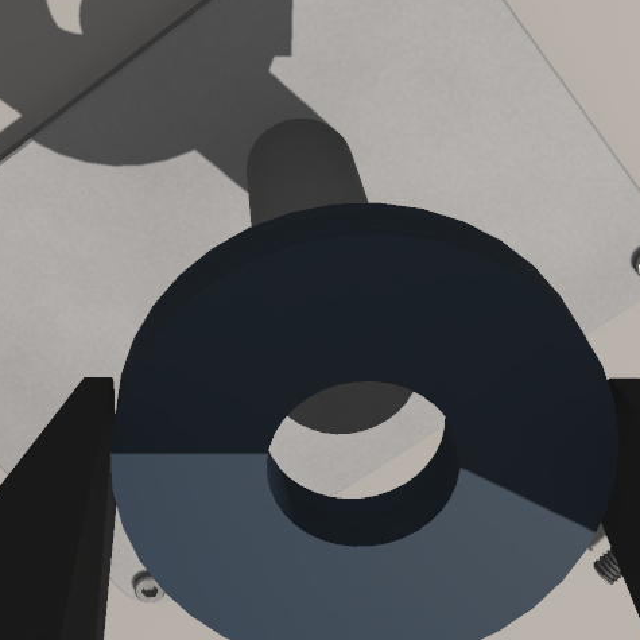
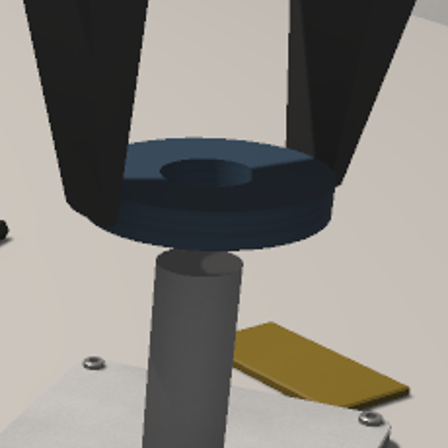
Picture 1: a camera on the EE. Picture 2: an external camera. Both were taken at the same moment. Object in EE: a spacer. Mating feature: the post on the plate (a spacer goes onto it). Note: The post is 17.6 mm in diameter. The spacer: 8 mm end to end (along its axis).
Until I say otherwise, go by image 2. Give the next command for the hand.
It's lined up and straight, so guide it straight on.
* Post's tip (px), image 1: (342, 366)
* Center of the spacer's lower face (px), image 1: (353, 421)
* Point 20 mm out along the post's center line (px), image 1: (364, 474)
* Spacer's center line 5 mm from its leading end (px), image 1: (359, 450)
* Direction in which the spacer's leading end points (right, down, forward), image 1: [0.01, -0.32, 0.95]
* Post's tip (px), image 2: (199, 261)
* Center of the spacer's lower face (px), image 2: (204, 209)
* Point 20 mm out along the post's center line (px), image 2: (207, 166)
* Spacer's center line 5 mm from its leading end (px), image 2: (206, 185)
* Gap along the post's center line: 11.1 mm
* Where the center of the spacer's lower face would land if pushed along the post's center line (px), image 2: (199, 261)
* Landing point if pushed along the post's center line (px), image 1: (342, 366)
